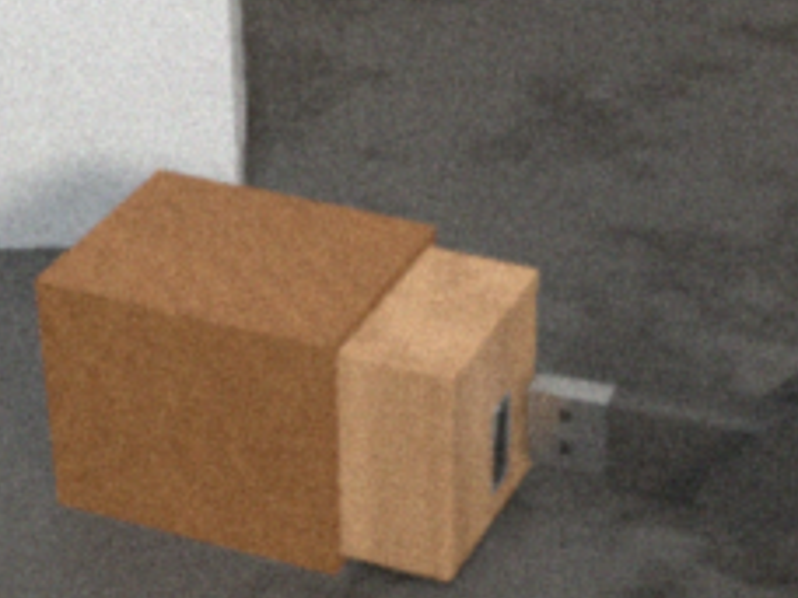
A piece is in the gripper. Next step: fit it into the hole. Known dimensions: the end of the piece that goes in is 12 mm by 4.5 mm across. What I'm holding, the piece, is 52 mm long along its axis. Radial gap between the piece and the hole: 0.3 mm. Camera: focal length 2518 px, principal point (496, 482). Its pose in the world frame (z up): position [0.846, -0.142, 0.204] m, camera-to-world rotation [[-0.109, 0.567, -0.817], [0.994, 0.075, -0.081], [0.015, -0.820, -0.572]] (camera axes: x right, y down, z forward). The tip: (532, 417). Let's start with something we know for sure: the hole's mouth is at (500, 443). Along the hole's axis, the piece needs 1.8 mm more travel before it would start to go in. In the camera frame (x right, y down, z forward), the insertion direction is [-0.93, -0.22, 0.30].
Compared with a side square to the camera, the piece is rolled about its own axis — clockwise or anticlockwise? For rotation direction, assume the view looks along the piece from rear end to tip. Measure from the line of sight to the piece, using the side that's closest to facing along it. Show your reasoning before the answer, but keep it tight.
Across its tip, its midline runs from (531, 380) to (532, 453)
Square to the camera, that would run from (540, 374) to (524, 460)
So it's rolled about 34° anticlockwise
Final answer: anticlockwise

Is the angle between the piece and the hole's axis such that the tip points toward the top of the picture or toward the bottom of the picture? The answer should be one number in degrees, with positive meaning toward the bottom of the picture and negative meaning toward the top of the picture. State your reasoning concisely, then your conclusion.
Tip at (532, 417)
20 mm back along its center line: (671, 442)
If it were straight, that would be at (670, 449)
The difference has a component of 6.6 px toward the top of the picture
At about 7.39 px/mm, that's 6.6 / 7.39 = 0.9 mm
Its rear end leans asin(0.9 / 20) = 3° that way, so its tip points toward the bottom of the picture
Final answer: 3

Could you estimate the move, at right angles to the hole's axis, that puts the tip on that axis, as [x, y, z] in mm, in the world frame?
[6.8, -1.9, -0.5]

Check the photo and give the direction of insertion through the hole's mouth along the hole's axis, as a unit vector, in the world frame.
[-0.27, -0.96, 0.00]

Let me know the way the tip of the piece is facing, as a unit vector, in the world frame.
[-0.24, -0.97, -0.04]

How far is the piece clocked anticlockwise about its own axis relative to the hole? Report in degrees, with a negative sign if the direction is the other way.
0

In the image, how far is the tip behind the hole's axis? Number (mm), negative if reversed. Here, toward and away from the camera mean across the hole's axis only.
5.4

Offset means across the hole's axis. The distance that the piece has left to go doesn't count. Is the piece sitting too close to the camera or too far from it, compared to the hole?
Too far
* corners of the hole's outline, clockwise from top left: (508, 395), (506, 471), (493, 491), (494, 414)
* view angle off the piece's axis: 73°
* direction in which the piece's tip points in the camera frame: [-0.94, -0.18, 0.30]
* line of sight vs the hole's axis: 73°
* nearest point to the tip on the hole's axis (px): (513, 446)
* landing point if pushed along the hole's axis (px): (519, 414)
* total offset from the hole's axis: 7.1 mm
